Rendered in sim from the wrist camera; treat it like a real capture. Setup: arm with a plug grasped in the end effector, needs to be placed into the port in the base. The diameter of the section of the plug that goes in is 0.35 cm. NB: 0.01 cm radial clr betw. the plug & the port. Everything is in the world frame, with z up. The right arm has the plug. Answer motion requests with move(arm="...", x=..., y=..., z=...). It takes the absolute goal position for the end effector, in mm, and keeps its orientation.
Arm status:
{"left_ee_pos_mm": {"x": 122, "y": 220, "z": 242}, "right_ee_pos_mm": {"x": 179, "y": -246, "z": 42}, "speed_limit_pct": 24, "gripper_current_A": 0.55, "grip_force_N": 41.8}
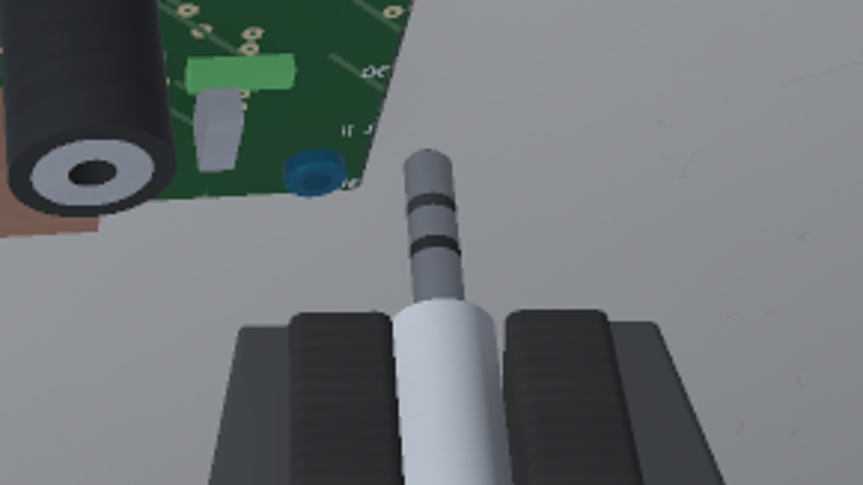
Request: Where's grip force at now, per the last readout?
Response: 41.8 N

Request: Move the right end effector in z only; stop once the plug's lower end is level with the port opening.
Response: move(arm="right", x=179, y=-246, z=38)
